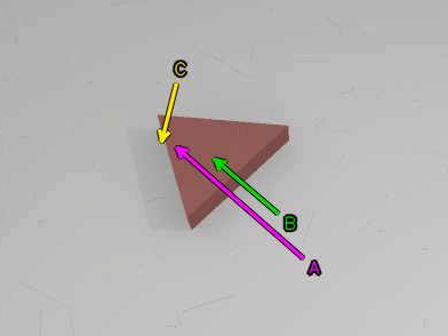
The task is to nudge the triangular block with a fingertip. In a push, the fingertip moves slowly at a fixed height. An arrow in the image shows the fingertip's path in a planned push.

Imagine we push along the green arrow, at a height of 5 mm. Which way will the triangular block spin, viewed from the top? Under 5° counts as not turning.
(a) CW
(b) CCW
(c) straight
c
